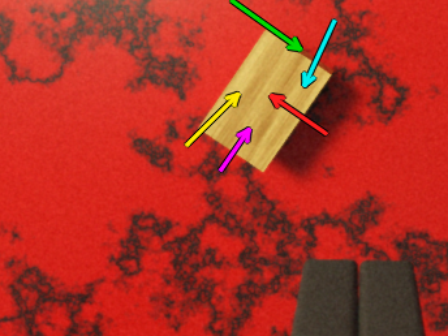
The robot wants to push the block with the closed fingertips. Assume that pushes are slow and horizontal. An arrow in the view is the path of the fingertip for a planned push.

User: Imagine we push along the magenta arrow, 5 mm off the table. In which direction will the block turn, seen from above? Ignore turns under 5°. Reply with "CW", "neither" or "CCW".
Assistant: neither
